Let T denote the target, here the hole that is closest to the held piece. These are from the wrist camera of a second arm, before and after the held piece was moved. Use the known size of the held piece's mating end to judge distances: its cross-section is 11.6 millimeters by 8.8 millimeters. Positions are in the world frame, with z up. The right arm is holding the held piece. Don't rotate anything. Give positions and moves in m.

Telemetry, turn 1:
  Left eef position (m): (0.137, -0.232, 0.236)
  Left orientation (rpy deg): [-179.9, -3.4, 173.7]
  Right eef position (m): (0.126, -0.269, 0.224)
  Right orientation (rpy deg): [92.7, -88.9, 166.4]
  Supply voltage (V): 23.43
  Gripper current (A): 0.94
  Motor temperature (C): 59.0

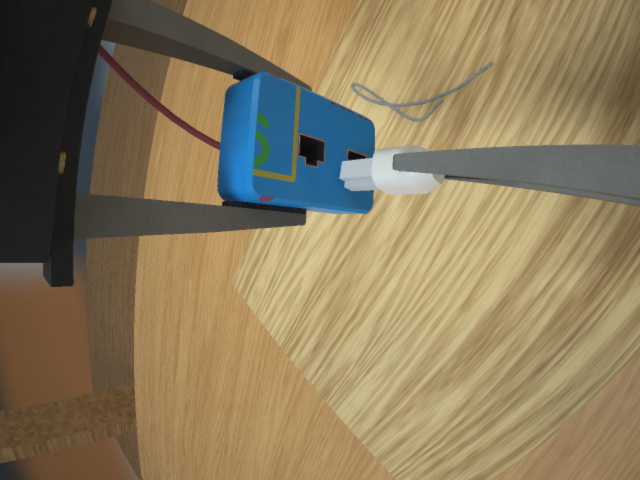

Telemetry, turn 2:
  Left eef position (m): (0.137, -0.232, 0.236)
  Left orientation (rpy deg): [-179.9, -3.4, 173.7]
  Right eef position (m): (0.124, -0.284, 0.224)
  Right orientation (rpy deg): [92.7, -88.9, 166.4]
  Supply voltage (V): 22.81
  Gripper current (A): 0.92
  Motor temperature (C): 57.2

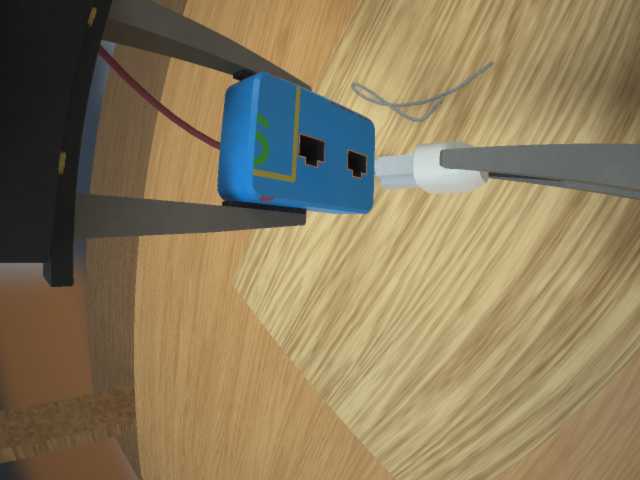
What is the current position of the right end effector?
(0.124, -0.284, 0.224)
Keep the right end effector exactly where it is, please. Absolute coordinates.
(0.124, -0.284, 0.224)
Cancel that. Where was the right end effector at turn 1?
(0.126, -0.269, 0.224)
